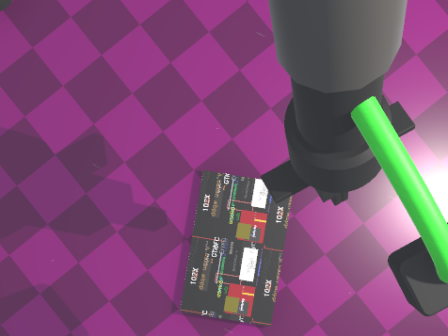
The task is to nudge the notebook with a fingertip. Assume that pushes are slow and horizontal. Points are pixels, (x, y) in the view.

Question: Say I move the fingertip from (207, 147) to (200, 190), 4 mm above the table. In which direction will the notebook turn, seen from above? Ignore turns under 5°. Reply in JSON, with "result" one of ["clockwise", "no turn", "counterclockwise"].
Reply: {"result": "counterclockwise"}
